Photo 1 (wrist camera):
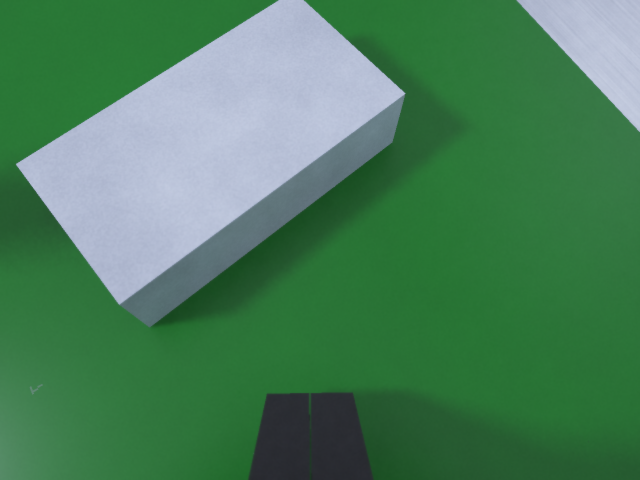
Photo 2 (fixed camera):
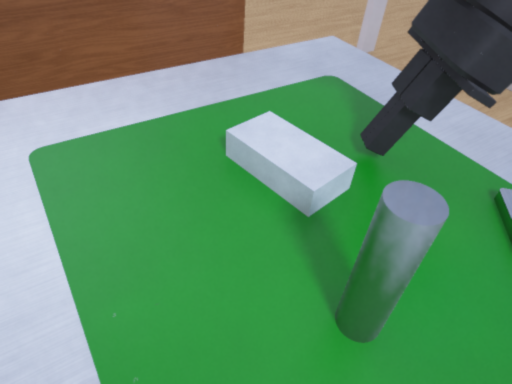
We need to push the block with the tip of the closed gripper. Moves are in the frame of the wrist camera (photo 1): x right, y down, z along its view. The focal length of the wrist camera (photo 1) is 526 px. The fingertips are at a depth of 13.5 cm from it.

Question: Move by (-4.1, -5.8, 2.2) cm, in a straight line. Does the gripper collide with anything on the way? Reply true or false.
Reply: true

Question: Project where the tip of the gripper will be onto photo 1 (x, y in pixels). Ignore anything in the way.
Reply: (175, 208)
